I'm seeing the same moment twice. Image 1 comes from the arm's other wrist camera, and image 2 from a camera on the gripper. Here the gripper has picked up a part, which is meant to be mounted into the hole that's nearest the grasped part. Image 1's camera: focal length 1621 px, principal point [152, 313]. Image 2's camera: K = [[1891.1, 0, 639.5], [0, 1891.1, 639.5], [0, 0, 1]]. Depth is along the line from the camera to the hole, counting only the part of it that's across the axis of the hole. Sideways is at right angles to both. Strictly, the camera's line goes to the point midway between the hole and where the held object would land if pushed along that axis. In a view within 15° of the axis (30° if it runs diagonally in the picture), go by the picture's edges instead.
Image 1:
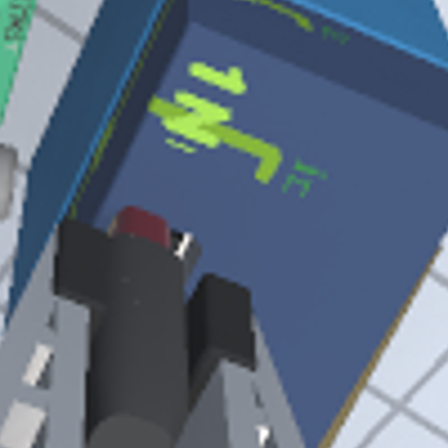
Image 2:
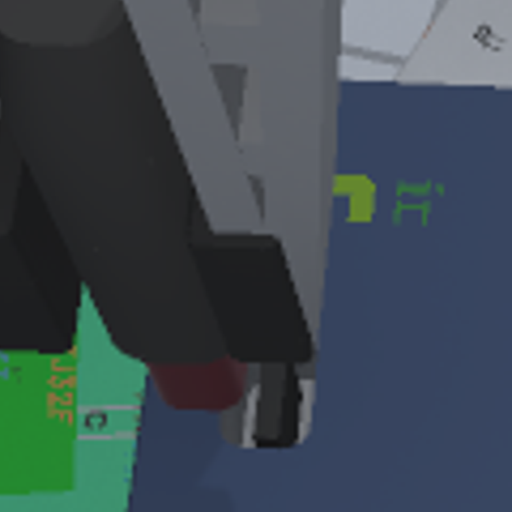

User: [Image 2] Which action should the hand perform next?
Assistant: Move the part 3.8 mm right and 3.8 mm closer to the camera. Then slide it straight in.
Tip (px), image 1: [130, 247]
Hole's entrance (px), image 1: [161, 269]
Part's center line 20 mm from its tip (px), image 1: [128, 331]
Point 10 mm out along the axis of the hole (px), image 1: [161, 309]
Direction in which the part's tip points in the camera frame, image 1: [0.00, -0.50, 0.87]
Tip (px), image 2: [206, 352]
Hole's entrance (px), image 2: [269, 386]
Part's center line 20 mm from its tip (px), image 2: [152, 212]
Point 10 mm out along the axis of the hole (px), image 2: [248, 323]
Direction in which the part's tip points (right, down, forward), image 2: [-0.02, 0.35, 0.94]
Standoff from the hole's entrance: 1.6 mm
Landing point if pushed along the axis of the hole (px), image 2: [210, 361]
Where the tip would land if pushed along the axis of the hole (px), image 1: [130, 241]
